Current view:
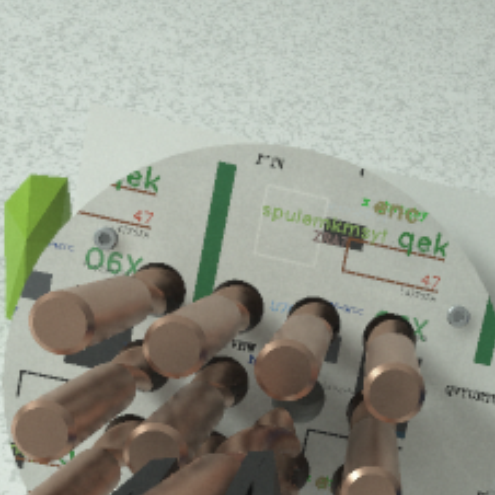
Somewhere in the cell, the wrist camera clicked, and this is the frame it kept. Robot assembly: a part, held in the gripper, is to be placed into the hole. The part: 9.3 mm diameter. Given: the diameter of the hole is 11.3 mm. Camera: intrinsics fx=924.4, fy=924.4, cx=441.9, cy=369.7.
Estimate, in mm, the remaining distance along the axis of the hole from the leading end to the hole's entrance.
Unclear when looking along the axis: probably 18 to 39 mm. A look from the side would settle it.
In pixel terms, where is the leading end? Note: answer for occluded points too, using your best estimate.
[284, 432]
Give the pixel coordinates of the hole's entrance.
[298, 398]
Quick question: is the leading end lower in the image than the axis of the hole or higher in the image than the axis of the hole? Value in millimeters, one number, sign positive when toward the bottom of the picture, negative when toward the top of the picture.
0
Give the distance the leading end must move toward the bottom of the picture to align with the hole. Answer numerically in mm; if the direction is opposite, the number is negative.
0
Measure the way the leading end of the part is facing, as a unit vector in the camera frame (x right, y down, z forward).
[0.03, -0.10, 0.99]
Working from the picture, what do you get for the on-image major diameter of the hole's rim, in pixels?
54
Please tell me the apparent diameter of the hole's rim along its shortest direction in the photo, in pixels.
52
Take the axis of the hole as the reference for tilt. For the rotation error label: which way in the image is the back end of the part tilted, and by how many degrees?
Left, 5°
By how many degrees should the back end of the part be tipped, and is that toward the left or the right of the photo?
5°, toward the right.
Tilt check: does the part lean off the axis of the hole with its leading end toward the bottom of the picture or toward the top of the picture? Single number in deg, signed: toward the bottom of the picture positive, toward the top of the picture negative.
4
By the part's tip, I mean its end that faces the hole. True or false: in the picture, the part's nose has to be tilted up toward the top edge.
True
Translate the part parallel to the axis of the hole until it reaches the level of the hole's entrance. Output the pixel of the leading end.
[298, 397]
